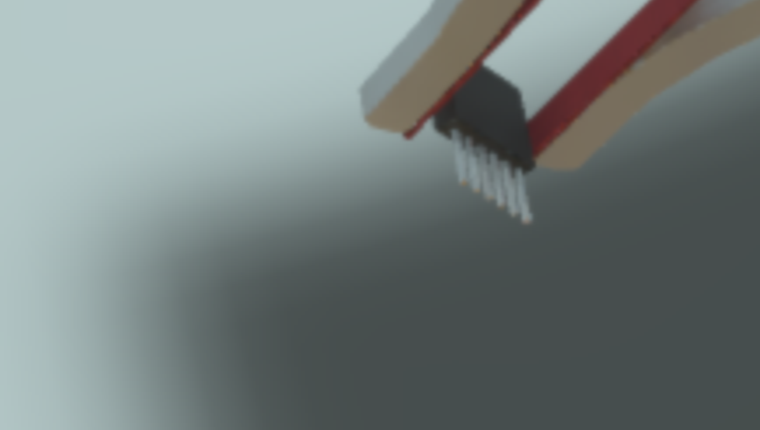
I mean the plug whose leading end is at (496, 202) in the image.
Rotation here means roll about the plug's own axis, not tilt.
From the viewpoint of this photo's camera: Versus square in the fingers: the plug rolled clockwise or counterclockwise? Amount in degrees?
clockwise, 21°

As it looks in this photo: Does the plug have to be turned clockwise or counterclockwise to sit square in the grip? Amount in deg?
counterclockwise, 21°

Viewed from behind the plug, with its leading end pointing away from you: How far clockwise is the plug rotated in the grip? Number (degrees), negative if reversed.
-21
